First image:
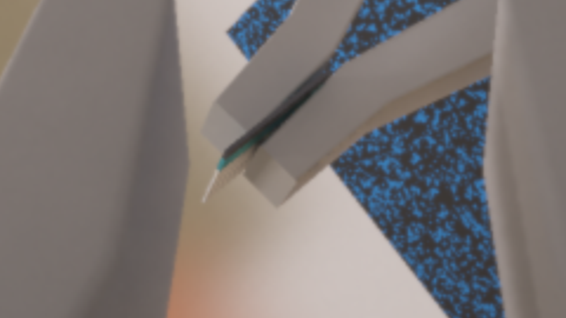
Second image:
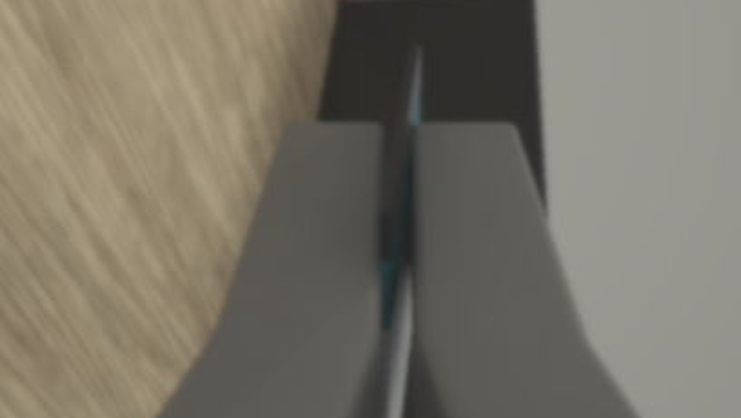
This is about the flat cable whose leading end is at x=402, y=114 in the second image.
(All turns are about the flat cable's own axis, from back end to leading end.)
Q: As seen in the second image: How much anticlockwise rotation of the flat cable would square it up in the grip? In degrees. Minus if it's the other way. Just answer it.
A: 6.0

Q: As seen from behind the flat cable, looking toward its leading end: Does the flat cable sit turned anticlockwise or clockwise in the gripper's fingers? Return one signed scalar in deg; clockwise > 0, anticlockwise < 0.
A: -6.0
